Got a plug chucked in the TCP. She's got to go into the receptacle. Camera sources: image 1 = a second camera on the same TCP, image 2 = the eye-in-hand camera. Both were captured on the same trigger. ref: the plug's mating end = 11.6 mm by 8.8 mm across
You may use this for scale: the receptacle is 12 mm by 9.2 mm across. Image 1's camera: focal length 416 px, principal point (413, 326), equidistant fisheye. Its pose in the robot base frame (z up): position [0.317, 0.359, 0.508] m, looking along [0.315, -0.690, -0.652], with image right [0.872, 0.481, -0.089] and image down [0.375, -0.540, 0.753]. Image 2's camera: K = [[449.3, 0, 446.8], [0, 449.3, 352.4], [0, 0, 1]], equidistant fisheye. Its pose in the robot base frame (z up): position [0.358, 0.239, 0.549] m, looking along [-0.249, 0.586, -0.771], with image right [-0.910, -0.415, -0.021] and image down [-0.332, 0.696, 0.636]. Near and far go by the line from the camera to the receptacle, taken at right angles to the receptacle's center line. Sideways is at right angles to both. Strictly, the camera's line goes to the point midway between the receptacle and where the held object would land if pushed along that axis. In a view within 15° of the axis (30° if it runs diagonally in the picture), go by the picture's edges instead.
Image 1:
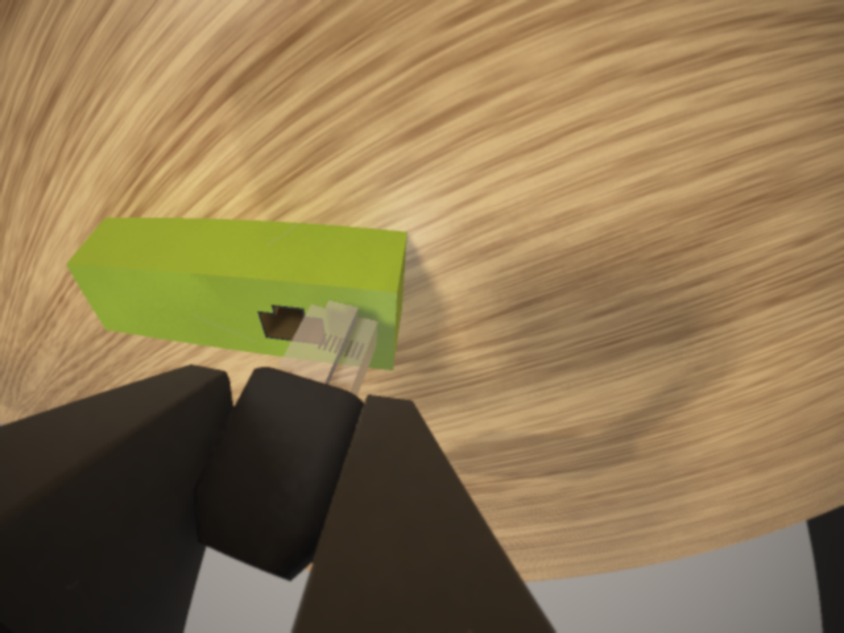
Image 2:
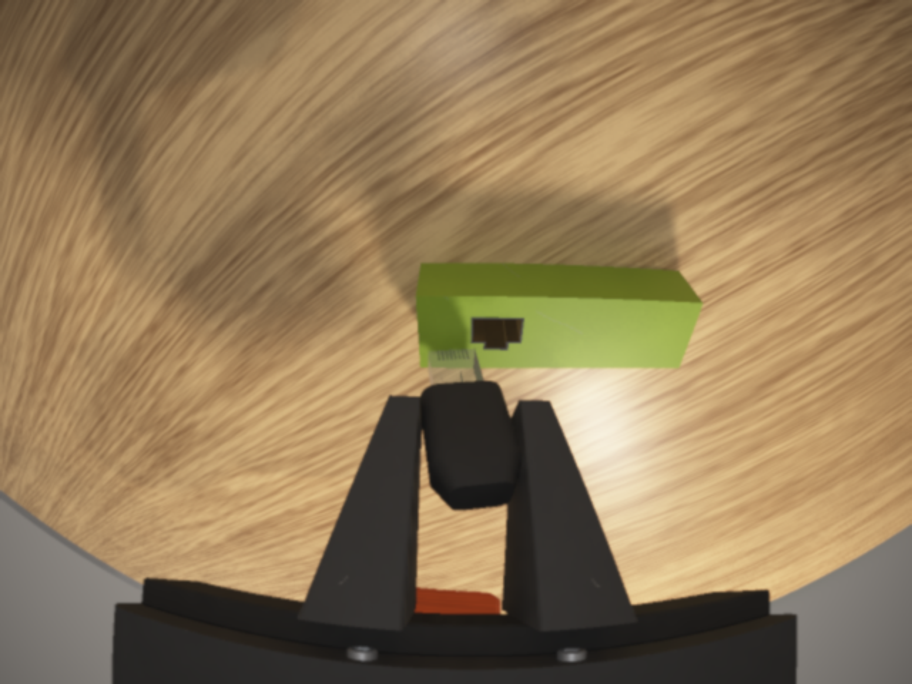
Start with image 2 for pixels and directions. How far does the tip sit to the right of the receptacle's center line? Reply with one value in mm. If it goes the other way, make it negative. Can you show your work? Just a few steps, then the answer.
Tip at (451, 359), receptacle at (497, 330)
Gap along the axis ≈ 3.3 mm
Pushed straight in, it lands at (451, 351)
Its miss has a component of 46.6 px to the left
Scale that way ≈ 3.96 px/mm
Offset = 46.6 / 3.96 = 11.8 mm
Final answer: -11.8

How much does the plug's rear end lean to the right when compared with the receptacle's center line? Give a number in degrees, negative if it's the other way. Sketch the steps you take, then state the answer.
Tip at (451, 359)
30 mm back along its center line: (471, 452)
If it were straight, that would be at (449, 455)
The difference has a component of 22.6 px to the right
At about 4.92 px/mm, that's 22.6 / 4.92 = 4.6 mm
Its rear end leans asin(4.6 / 30) = 9° that way, so its tip points to the left
Final answer: 9

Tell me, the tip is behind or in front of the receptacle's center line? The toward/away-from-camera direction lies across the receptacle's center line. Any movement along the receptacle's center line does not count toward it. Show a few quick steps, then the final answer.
Image 2: tip at (451, 359), receptacle at (497, 330)
Image 1: tip at (344, 324), receptacle at (292, 328)
Let g be the gap along the axis, d the offset away from image 2's camera, and s the offset to the right in image 2
s ≈ -11.8 mm
In image 2 it looks 6.0 mm out along the axis: 0.6 g + 0.8 d + 0.07 s = 6.0
In image 1 it looks -3.6 mm out along the axis: 0.8 g - 0.54 d + 0.25 s = -3.6
Solving: g = 3.3 mm, d = 6.1 mm
Final answer: behind
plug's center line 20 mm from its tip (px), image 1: (299, 427)
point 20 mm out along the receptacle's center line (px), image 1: (262, 420)
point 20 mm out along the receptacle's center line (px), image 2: (503, 386)
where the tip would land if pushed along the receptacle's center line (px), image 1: (348, 310)

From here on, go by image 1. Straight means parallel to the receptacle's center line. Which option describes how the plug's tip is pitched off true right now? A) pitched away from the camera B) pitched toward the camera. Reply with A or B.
B

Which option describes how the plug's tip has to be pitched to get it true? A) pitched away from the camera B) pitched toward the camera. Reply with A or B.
A

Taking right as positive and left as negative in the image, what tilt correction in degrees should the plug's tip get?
-8°
